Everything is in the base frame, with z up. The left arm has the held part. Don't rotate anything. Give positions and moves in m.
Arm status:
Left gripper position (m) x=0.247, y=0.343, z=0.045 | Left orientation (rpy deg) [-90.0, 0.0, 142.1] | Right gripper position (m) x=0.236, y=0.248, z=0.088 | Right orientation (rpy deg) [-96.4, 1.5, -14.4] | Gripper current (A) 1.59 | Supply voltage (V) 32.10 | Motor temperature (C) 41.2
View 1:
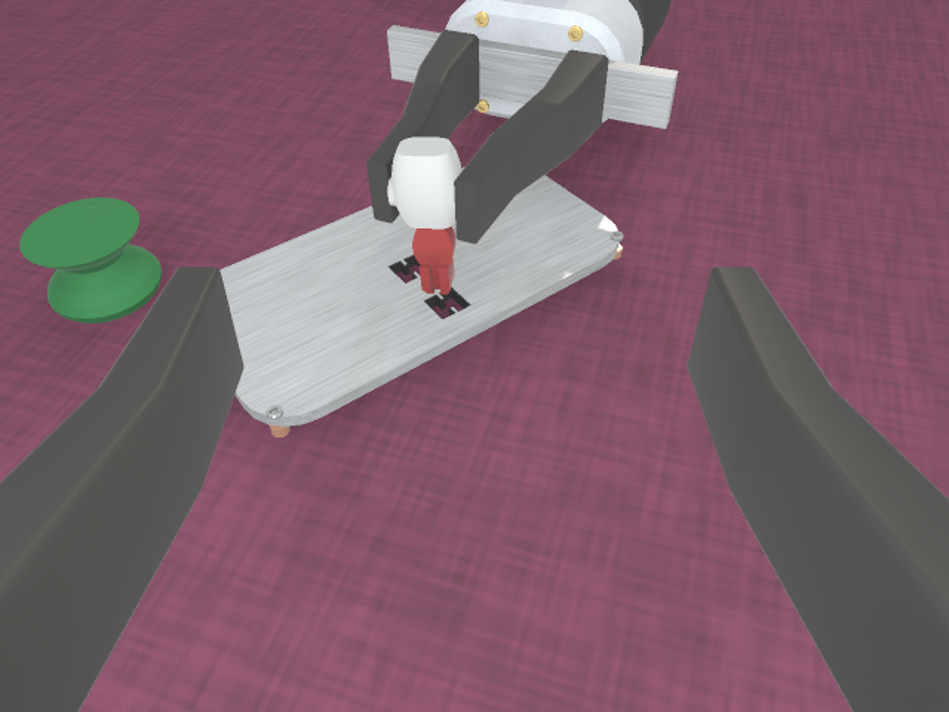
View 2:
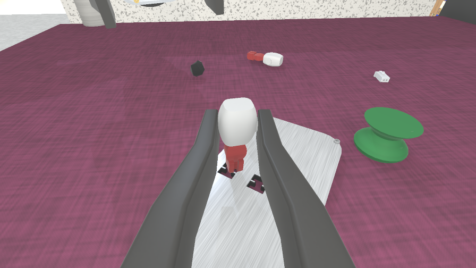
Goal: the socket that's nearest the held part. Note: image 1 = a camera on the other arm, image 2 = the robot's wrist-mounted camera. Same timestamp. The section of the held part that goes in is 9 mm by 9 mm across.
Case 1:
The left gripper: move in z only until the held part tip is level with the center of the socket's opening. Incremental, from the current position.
x=0.000, y=0.000, z=-0.004
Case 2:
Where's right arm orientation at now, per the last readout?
[-96.4, 1.5, -14.4]
